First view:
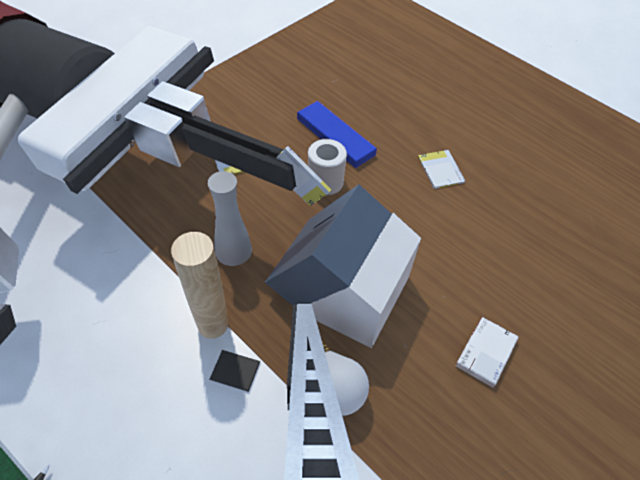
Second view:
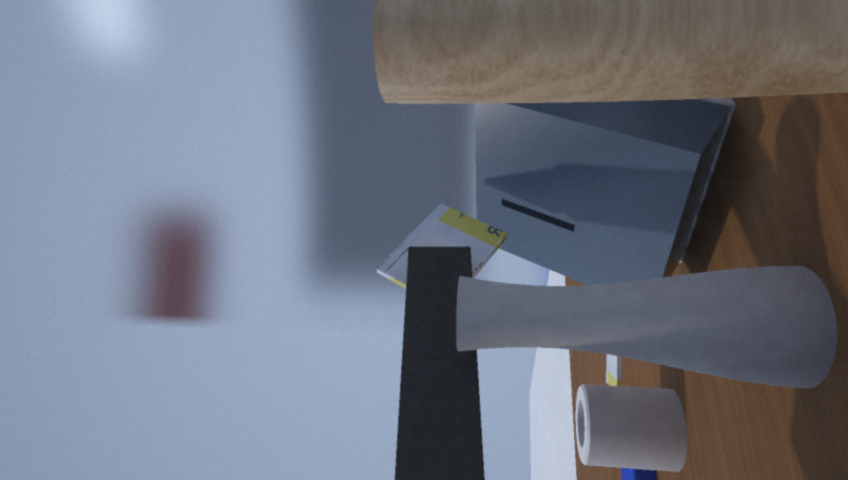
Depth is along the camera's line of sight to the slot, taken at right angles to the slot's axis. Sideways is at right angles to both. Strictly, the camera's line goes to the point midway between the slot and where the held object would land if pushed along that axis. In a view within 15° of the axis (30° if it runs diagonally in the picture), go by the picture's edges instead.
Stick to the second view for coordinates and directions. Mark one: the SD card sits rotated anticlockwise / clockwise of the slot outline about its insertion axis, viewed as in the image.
clockwise

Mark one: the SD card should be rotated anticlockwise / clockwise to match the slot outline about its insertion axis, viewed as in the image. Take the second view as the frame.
anticlockwise

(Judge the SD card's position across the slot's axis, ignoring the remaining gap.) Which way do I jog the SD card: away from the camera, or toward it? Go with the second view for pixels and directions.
toward

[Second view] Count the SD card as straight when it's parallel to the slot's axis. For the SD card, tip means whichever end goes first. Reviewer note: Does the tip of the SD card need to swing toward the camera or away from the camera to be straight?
The tip needs to swing 3° away from the camera.

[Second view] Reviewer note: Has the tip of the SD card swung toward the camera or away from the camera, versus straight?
The tip has swung 3° toward the camera.

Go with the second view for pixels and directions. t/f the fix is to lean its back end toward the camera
true

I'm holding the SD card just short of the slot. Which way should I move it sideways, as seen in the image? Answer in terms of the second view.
Right.
